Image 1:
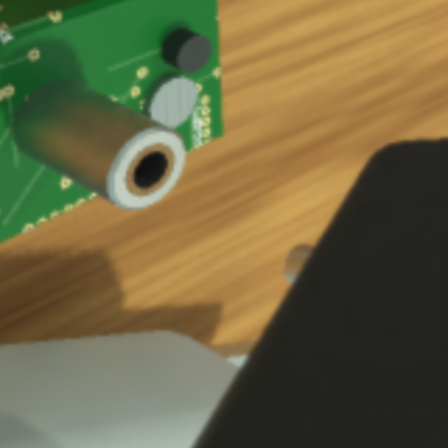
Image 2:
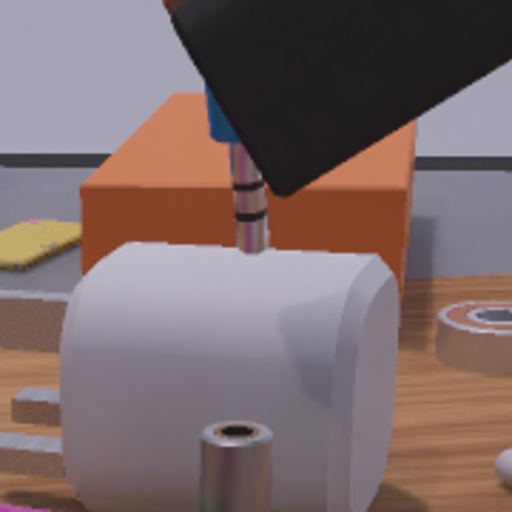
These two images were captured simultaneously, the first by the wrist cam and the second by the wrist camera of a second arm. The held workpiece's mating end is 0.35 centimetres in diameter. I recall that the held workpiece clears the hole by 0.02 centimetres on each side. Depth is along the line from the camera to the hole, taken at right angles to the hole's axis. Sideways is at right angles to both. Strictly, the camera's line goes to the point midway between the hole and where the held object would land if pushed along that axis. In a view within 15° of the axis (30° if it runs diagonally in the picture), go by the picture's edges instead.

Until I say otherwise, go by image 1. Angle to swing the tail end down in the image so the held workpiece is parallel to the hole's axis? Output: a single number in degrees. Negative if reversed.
+14
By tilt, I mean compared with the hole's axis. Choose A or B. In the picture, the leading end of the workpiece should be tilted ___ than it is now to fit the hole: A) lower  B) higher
B
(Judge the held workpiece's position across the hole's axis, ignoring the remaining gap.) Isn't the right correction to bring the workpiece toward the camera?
No
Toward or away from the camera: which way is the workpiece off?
Toward the camera
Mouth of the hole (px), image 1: (150, 169)
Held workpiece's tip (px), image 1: (293, 262)
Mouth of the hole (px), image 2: (237, 431)
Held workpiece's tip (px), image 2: (253, 250)
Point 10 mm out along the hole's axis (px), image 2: (238, 349)
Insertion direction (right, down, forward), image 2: [0.03, 0.91, 0.42]
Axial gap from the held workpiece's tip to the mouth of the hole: 21 mm
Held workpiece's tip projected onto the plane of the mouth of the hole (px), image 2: (249, 430)
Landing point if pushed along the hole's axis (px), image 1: (136, 178)
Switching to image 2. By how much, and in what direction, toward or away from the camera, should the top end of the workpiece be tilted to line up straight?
12° away from the camera
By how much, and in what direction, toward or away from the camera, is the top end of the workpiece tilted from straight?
12° toward the camera
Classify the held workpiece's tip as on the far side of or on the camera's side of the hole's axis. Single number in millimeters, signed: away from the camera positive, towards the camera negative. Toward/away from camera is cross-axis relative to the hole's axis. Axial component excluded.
+1
